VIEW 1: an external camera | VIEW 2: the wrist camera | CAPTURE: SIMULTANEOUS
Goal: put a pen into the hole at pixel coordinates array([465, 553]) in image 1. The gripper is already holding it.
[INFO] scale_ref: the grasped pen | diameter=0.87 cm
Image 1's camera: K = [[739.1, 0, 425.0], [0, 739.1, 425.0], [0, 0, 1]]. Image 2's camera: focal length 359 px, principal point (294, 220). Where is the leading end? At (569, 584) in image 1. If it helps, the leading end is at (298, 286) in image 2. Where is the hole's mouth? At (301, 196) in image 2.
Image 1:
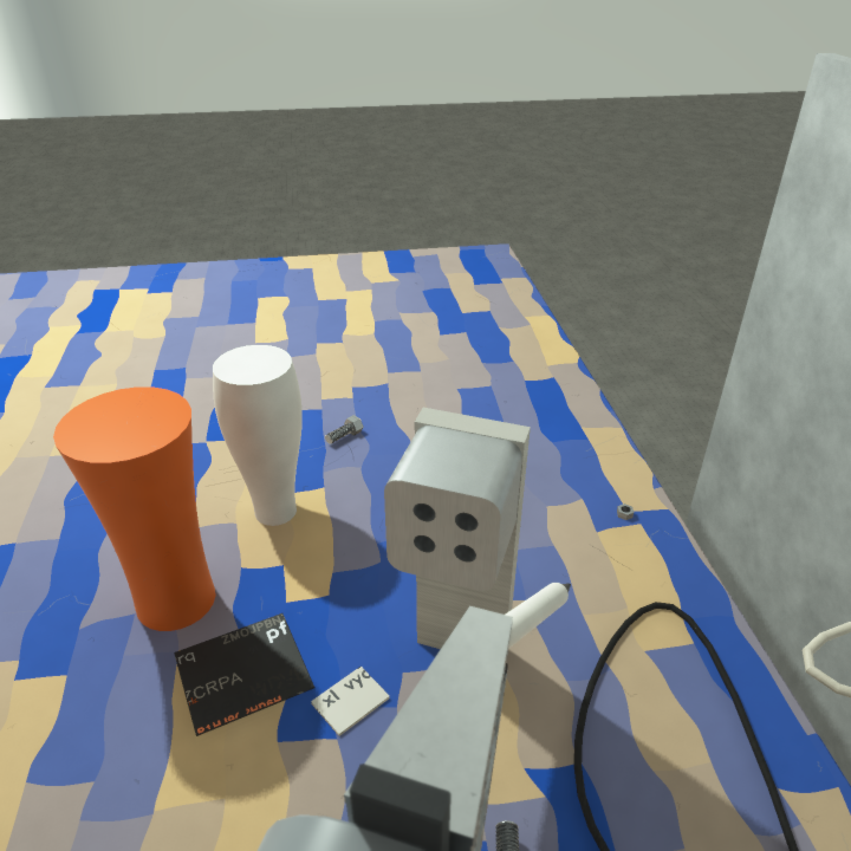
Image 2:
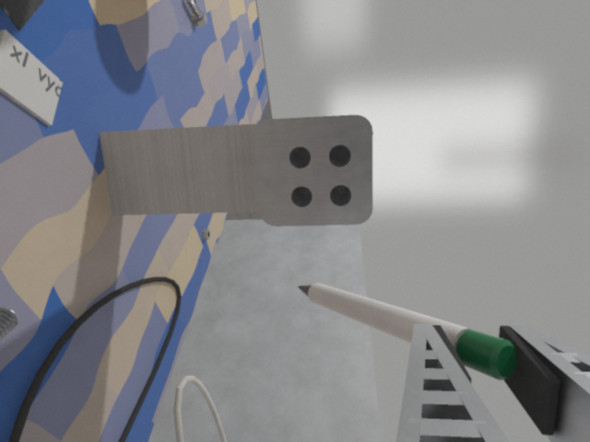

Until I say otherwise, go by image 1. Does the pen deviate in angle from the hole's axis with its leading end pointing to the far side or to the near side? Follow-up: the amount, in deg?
30° to the far side
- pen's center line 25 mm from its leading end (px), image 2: (325, 296)
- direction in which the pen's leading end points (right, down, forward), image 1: [0.44, 0.00, 0.90]
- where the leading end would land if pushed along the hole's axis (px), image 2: (298, 286)
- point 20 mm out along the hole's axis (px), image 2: (297, 204)
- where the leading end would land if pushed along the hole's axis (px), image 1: (569, 583)
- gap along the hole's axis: 0.4 mm
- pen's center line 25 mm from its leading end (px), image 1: (551, 598)
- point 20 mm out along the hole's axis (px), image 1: (450, 589)
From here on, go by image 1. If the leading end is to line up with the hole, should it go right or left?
left
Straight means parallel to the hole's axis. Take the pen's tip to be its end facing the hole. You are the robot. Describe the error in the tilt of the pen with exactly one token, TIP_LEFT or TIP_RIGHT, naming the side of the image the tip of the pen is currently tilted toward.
TIP_RIGHT
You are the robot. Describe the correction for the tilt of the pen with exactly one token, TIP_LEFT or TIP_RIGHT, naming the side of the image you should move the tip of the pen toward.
TIP_LEFT
